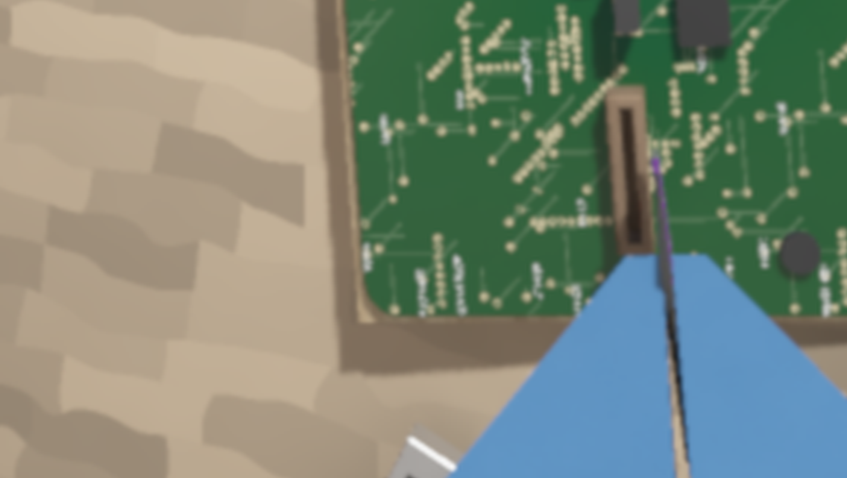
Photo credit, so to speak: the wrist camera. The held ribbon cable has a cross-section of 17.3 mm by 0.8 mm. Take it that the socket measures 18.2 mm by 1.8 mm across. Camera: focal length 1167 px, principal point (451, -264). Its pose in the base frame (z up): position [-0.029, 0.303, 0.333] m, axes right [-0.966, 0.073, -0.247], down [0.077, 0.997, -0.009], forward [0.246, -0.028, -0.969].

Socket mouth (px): (630, 176)
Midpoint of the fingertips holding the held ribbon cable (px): (670, 310)
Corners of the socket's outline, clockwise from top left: (618, 109), (631, 108), (642, 243), (628, 243)
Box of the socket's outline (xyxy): [618, 108, 642, 243]
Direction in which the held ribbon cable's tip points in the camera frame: [0.15, 0.06, 0.99]
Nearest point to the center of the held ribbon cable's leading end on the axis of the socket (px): (630, 187)

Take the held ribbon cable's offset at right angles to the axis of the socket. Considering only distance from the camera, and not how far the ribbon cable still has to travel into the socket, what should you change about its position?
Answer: Move it closer to the camera

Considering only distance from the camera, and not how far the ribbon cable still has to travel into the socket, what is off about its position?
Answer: It is too far from the camera

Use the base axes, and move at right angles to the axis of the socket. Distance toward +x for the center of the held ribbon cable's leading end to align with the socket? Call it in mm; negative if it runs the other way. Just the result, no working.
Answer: 4.0

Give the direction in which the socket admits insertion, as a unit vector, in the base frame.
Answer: [0.10, 0.00, -1.00]

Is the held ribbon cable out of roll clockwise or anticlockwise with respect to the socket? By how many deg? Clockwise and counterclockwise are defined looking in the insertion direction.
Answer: Anticlockwise, 3°

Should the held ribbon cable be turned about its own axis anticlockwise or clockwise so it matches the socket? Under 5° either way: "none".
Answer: none

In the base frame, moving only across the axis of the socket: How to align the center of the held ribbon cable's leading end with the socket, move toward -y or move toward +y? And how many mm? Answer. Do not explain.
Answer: -y, 3.7 mm

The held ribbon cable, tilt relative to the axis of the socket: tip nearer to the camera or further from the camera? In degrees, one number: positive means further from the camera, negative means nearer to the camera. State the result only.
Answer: 2
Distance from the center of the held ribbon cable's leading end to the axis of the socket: 5.5 mm
